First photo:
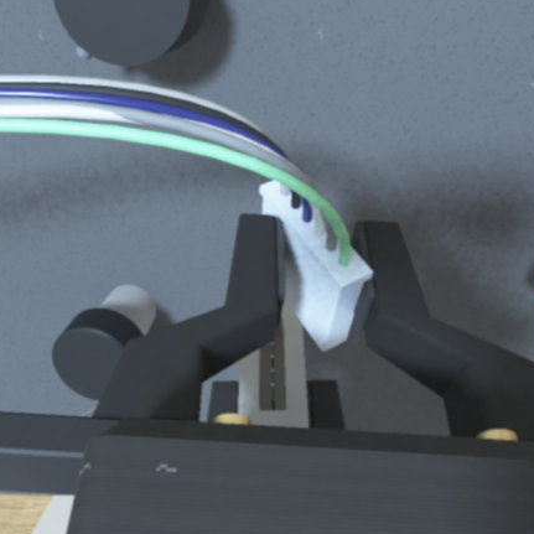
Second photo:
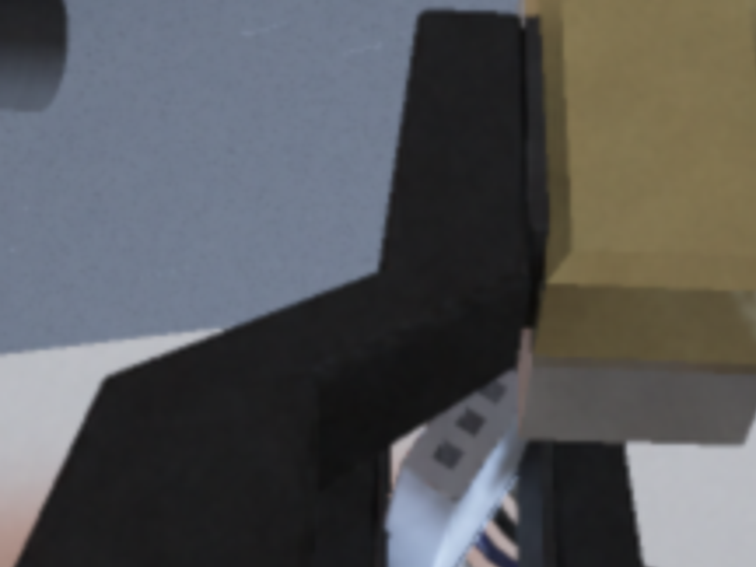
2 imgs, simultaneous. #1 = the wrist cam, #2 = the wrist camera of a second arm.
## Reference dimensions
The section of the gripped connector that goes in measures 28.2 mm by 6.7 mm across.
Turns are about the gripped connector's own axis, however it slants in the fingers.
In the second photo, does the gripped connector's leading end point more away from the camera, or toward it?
toward

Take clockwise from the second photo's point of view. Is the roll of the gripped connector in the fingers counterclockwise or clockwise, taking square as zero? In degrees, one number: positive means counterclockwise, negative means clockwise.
-31
